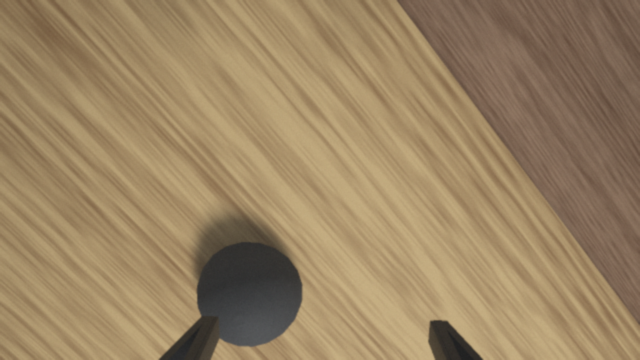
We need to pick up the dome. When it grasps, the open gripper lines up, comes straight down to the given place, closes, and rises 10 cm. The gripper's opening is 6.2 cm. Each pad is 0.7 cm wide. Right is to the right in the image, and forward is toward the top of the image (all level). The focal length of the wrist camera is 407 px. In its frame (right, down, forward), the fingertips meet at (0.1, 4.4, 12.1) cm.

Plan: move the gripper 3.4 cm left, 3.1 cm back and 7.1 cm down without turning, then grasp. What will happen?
It's held firmly, and lifts cleanly.

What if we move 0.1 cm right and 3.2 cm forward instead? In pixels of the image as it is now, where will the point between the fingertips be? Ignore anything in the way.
(326, 226)
